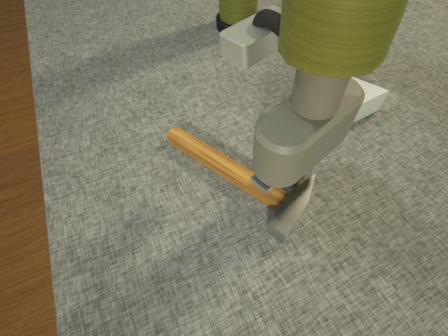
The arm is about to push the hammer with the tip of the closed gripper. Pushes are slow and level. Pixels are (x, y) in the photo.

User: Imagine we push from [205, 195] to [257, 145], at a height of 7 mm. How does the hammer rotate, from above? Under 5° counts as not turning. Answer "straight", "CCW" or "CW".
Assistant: CW
